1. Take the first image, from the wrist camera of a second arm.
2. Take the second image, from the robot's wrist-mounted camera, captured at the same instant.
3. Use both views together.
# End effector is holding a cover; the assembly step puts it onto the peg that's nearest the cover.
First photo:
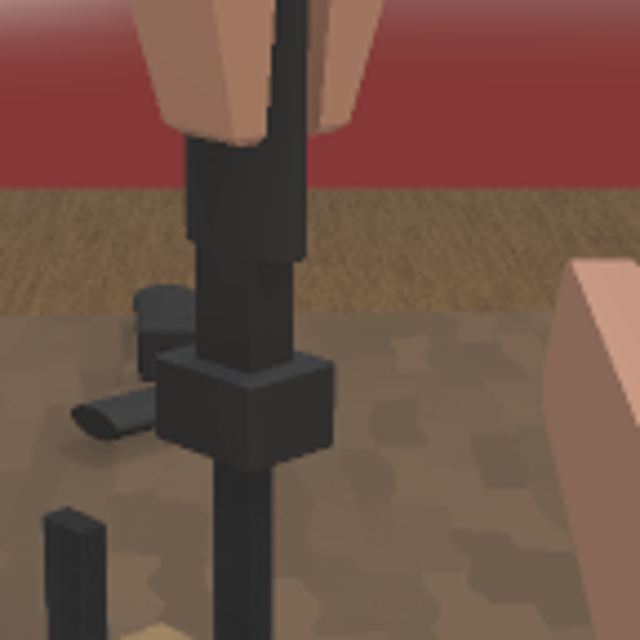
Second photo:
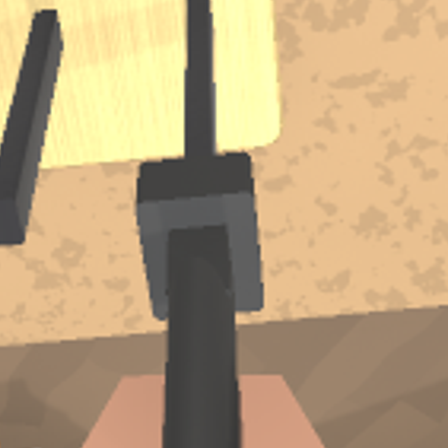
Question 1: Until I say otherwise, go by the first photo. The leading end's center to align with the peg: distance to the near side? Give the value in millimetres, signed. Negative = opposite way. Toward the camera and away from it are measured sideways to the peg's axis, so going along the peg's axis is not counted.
0

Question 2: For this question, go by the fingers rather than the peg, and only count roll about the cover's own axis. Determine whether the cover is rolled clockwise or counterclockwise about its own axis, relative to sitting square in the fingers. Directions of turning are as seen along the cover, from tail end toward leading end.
Counterclockwise

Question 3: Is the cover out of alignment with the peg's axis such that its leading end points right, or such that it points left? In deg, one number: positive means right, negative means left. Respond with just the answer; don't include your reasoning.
0

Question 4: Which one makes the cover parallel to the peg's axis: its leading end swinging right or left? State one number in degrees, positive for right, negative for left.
0

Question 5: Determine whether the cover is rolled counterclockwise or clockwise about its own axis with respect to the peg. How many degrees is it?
0°
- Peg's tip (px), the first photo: (243, 463)
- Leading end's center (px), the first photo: (243, 441)
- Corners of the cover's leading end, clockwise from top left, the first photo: (151, 437), (237, 410), (337, 446), (250, 475)
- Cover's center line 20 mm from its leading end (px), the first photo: (243, 285)
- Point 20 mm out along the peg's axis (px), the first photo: (244, 309)
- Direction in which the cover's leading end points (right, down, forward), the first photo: [0.02, 0.96, 0.27]
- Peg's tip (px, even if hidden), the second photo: (201, 203)
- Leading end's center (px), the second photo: (201, 215)
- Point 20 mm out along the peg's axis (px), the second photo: (201, 287)
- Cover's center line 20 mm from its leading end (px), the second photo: (201, 301)
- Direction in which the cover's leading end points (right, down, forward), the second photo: [-0.01, -0.64, 0.77]
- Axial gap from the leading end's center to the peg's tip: 3 mm
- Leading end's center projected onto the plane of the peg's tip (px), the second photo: (201, 203)
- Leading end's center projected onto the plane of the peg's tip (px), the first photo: (243, 463)

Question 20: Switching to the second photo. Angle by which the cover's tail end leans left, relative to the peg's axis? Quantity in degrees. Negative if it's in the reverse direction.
0

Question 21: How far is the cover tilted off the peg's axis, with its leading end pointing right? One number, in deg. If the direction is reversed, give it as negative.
0
